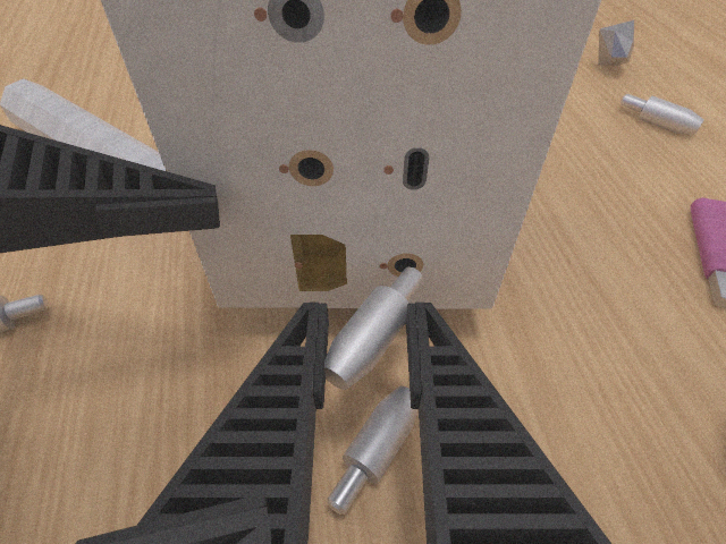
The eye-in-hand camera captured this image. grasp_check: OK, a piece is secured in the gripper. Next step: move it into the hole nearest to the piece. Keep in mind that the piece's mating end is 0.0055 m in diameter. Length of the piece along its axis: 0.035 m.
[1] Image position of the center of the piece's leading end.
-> [415, 273]
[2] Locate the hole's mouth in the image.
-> [405, 265]
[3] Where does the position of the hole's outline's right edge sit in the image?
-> [416, 264]
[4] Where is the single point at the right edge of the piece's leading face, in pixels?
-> [421, 275]
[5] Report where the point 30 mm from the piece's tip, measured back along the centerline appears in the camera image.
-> [347, 361]
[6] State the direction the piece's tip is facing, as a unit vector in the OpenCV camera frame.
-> [0.55, -0.65, 0.52]
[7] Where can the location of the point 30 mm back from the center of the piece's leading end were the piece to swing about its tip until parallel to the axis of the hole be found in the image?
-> [423, 380]
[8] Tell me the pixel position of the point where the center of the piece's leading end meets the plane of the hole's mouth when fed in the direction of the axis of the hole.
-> [414, 264]
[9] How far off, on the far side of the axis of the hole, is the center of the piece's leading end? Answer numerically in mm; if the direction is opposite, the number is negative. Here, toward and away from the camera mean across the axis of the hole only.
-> -0.1
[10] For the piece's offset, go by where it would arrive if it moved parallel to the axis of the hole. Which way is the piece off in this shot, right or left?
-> It's off to the right.
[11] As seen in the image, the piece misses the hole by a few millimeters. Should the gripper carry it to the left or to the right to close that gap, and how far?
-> To the left, 2.3 mm
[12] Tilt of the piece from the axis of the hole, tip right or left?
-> Right
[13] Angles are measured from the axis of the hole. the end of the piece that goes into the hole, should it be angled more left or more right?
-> left
